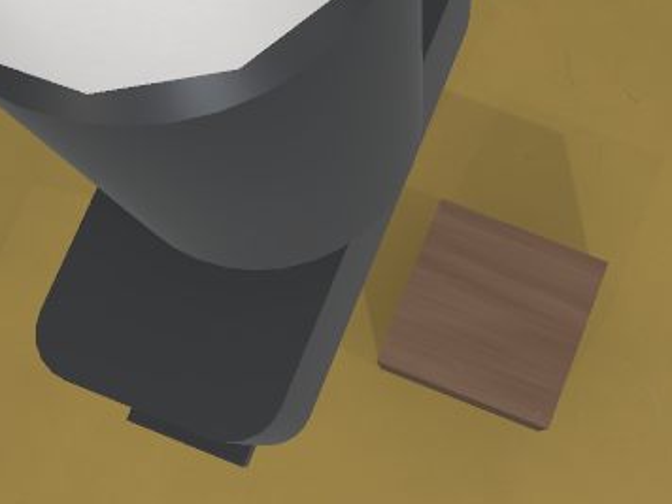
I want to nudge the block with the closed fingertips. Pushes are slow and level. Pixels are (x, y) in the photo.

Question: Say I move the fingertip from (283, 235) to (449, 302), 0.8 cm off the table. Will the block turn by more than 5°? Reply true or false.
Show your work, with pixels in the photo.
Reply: In the photo, it goes mostly right.
The center of mass is at (490, 317).
The push's line passes through the center of mass.
Pushing right, through the center of mass, slides it with almost no turn.
Answer: false
